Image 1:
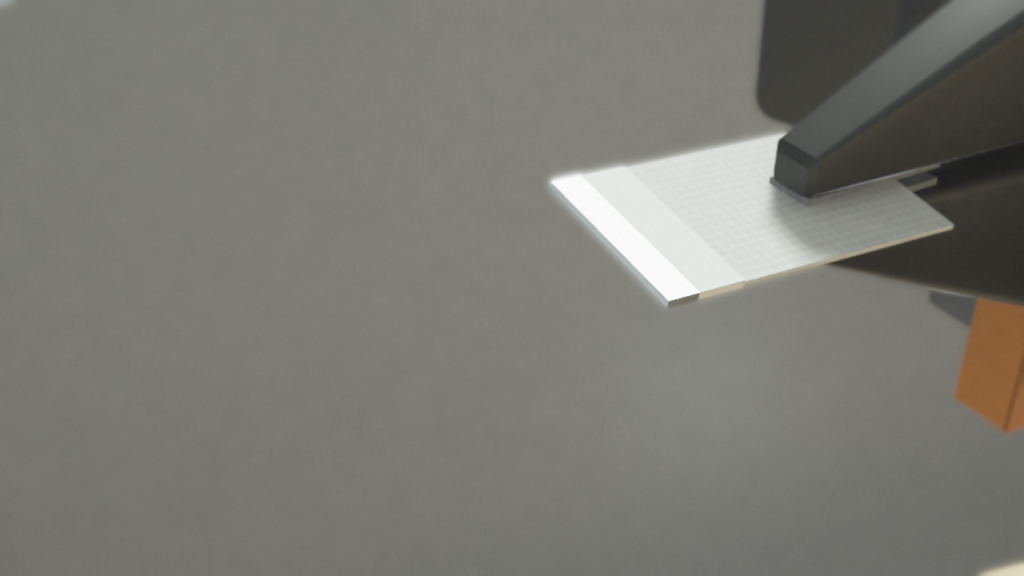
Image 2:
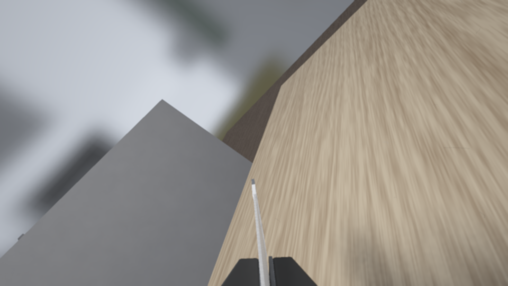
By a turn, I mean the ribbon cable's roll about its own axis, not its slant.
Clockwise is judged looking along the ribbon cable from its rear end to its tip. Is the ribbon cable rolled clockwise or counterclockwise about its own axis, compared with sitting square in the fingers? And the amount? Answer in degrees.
7° counterclockwise

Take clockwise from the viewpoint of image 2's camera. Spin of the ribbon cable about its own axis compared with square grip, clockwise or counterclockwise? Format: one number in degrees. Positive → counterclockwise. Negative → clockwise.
+7

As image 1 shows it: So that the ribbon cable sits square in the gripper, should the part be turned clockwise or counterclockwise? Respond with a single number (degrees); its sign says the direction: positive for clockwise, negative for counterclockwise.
-7

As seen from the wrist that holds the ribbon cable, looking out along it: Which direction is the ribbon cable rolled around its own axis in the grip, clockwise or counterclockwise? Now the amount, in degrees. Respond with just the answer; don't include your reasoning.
7° counterclockwise
